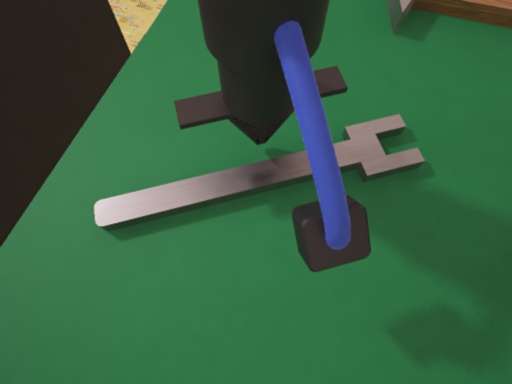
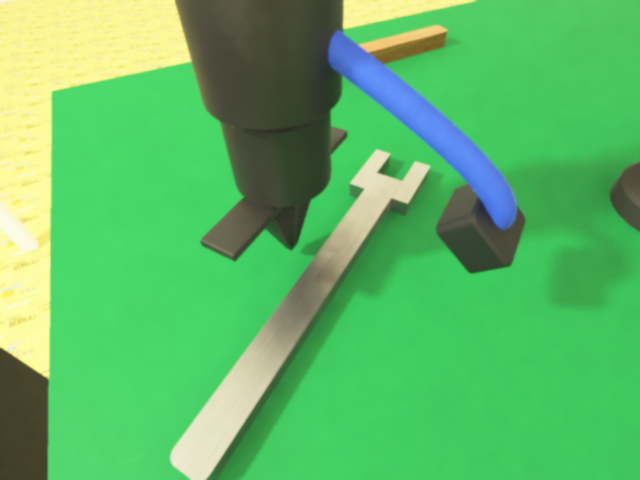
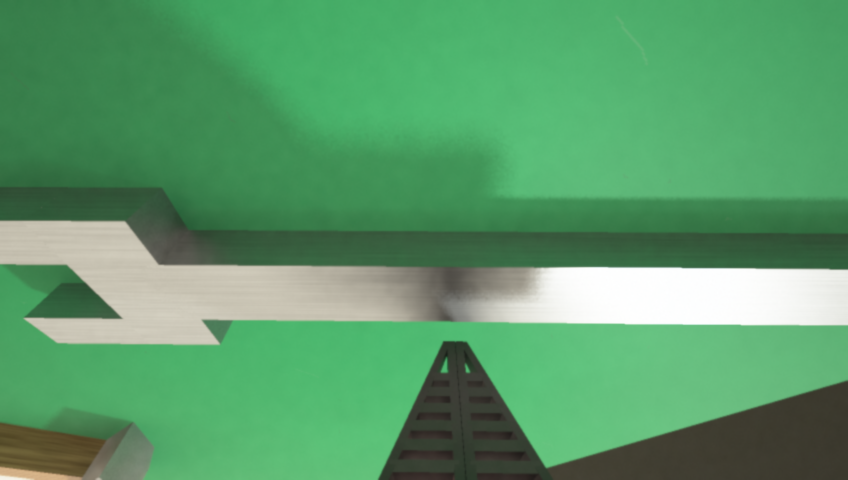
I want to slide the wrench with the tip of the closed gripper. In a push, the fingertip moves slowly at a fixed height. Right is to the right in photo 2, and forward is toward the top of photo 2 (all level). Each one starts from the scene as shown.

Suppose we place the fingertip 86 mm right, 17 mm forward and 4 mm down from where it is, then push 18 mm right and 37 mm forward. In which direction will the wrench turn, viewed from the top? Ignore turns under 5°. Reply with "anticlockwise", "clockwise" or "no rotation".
no rotation

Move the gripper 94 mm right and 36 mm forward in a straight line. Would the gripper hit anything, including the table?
Yes.

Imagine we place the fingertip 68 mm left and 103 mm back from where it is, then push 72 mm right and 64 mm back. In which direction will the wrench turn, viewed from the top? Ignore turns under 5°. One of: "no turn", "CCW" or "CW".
CCW

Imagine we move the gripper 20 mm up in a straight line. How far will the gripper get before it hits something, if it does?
All the way

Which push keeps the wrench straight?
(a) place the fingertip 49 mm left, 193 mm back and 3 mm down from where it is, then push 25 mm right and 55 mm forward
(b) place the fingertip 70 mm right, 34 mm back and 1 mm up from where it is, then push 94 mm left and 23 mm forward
(a)

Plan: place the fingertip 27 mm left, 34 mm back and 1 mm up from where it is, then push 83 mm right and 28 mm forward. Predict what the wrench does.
It slides along with almost no turn.

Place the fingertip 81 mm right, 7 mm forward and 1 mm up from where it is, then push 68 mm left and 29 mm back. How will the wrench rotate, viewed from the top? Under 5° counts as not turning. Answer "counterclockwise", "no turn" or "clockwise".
no turn

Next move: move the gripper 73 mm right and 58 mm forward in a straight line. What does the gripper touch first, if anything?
The wrench
